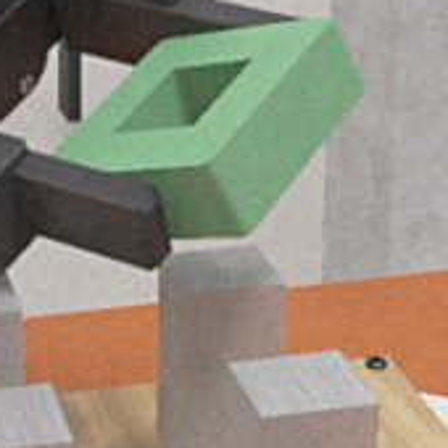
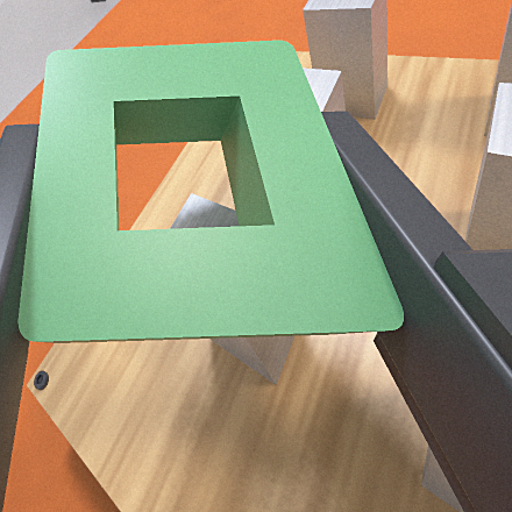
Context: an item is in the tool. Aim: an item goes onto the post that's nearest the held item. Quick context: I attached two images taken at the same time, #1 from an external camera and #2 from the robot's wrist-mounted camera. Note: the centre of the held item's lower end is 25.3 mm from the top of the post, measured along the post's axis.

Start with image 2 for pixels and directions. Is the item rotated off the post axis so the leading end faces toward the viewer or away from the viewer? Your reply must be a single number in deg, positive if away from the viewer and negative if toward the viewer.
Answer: 24.2
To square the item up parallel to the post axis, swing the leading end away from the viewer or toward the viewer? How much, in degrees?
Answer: 24.2° toward
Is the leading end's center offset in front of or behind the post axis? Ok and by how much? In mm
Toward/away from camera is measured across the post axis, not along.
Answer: 0.6 mm in front
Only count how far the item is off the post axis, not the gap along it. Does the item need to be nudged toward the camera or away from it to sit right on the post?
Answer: Away from it
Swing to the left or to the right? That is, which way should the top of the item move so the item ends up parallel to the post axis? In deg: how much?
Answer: 15.4° left
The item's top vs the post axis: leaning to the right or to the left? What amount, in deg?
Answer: 15.4° right
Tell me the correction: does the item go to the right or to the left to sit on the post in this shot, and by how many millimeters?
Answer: To the right, 0.6 millimeters
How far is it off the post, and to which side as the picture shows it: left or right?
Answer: 0.6 mm to the left
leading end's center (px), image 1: (220, 164)
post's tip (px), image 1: (220, 268)
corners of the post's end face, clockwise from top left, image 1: (158, 254), (255, 245), (285, 283), (183, 293)
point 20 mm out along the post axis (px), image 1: (221, 187)
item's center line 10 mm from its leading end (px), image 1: (200, 129)
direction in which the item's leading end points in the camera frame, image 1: [0.43, 0.82, 0.37]
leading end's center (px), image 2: (174, 193)
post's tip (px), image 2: (207, 244)
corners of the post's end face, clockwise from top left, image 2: (191, 193), (270, 223), (228, 311), (148, 263)
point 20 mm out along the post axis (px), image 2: (183, 202)
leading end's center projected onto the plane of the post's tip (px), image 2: (206, 247)
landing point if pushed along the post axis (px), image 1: (218, 267)
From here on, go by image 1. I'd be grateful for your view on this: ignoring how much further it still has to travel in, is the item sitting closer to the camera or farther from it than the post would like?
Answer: farther
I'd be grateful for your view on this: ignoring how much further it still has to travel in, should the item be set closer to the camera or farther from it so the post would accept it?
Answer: closer
